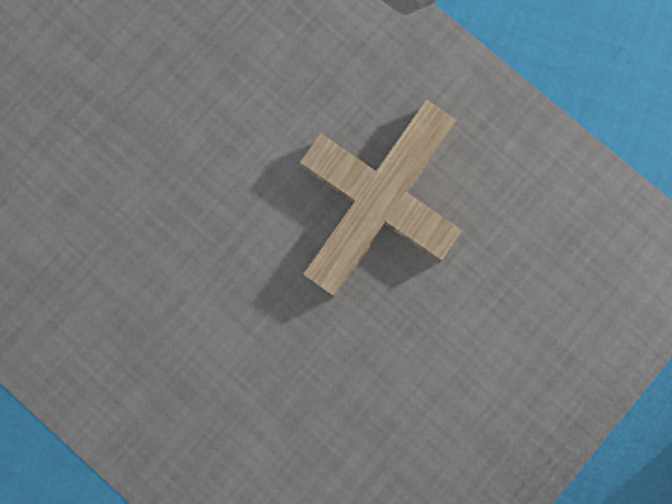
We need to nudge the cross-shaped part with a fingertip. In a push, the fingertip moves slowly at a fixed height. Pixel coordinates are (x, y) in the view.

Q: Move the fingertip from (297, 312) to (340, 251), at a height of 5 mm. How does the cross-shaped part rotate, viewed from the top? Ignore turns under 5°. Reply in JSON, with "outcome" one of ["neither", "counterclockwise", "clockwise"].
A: {"outcome": "neither"}
